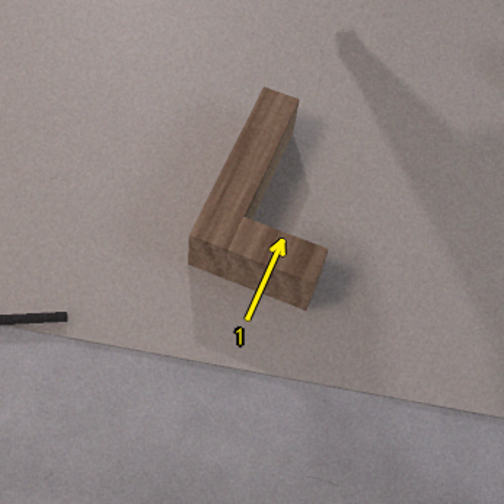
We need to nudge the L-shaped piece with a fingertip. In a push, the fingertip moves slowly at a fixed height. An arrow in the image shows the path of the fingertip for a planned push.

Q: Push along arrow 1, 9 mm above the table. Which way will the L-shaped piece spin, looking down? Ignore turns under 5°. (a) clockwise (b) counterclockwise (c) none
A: b
